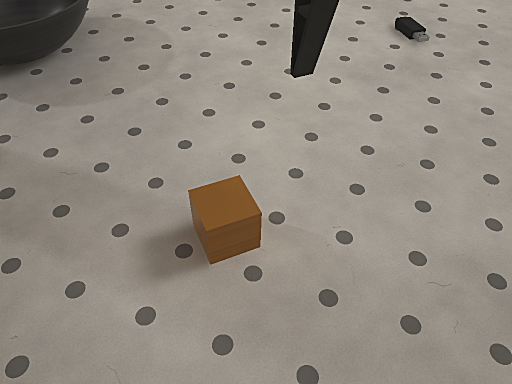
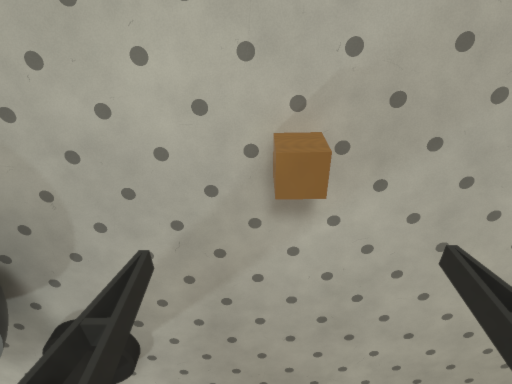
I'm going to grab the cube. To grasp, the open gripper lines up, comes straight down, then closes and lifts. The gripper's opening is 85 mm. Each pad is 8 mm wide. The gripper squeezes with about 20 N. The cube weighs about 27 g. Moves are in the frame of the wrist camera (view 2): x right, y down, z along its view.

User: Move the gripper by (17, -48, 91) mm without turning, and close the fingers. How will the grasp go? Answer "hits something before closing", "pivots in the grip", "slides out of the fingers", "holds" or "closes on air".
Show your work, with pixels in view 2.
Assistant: Open fingertips: (233, 145) and (375, 142)
Their height above the table: 17 mm
Way in: clear.
The fingers overlap it by 14 mm from their tips.
Width at the pads: 30 mm
Once gripped, the pads press on it head-on.
Weight: about 27 g
Center of mass: (299, 164), 15 mm horizontally from the middle of where it's gripped
The pads can hold that.
Answer: holds

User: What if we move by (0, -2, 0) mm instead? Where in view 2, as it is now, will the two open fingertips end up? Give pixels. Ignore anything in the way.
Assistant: (151, 252) and (442, 247)

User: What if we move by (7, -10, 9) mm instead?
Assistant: (183, 222) and (447, 217)

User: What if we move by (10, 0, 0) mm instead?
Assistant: (185, 259) and (475, 254)

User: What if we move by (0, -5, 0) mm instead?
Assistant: (151, 243) and (442, 238)

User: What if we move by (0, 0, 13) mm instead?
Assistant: (165, 250) and (417, 246)

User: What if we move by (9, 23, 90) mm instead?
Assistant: (219, 264) and (362, 262)
